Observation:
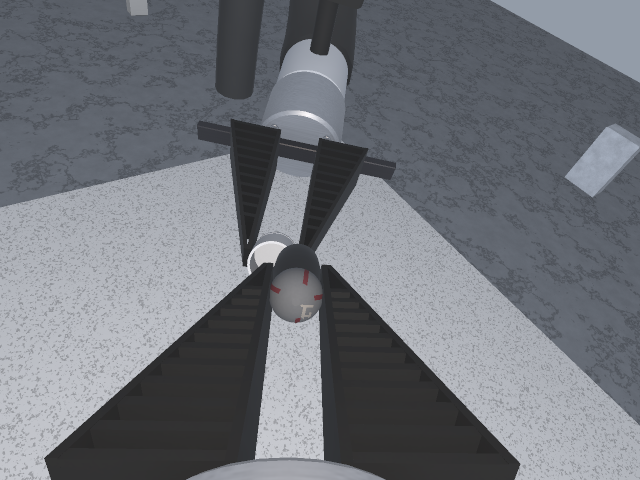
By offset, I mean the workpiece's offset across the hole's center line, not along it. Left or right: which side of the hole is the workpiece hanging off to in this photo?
right

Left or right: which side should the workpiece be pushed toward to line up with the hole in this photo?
left

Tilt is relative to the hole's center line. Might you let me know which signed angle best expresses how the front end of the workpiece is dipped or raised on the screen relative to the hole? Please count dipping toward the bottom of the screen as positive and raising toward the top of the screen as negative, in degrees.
+5°

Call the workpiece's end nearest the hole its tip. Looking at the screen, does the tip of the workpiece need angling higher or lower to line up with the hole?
Higher

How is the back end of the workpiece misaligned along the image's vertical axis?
Tilted up
